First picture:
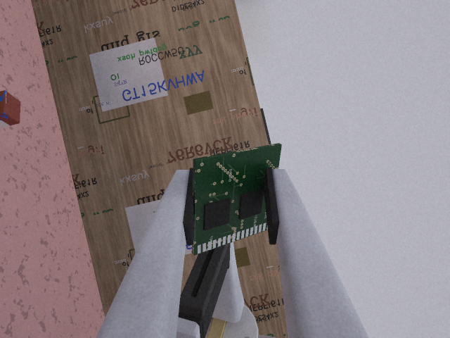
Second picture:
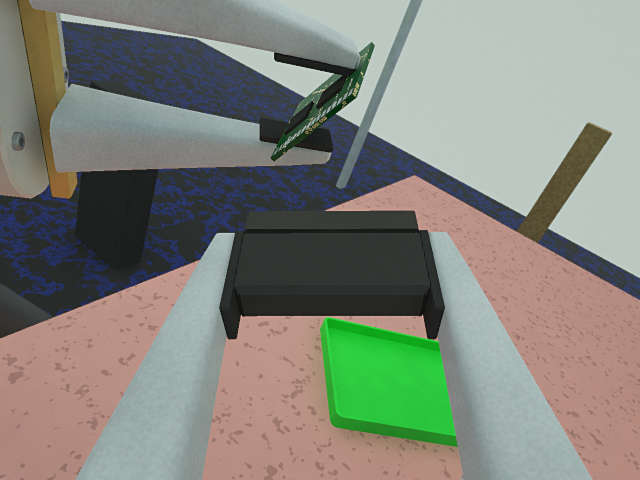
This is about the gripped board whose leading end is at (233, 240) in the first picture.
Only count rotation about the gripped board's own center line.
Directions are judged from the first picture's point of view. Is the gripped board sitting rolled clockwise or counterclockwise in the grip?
counterclockwise
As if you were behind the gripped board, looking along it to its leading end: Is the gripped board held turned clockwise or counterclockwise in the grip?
counterclockwise
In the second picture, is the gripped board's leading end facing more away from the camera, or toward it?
toward
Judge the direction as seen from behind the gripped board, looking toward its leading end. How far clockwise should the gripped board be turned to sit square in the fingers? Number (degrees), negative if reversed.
32
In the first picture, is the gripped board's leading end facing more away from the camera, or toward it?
away
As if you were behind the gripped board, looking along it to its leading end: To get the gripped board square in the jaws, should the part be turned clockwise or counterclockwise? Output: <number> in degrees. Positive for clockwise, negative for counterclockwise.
32
